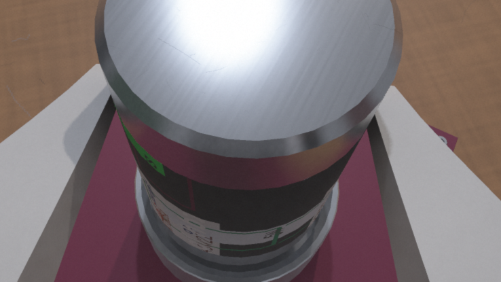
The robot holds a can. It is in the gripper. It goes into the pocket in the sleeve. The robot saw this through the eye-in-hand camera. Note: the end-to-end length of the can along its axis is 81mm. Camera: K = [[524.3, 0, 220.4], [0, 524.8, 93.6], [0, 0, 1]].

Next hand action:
It's lined up and straight, so slide it straight in.
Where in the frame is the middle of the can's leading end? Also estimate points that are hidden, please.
(235, 176)
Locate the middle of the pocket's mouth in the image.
(236, 178)
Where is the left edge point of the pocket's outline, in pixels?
(148, 171)
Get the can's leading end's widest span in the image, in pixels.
161
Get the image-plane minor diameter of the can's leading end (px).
152
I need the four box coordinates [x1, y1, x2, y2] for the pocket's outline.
[148, 100, 325, 270]
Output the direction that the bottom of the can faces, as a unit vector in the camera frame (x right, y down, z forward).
[0.00, 0.49, 0.87]
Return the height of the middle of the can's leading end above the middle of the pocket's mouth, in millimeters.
2
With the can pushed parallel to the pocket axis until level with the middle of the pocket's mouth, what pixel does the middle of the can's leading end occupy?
(235, 178)
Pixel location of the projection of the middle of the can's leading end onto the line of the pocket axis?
(236, 176)
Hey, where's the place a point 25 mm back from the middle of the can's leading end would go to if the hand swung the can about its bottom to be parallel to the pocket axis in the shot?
(238, 143)
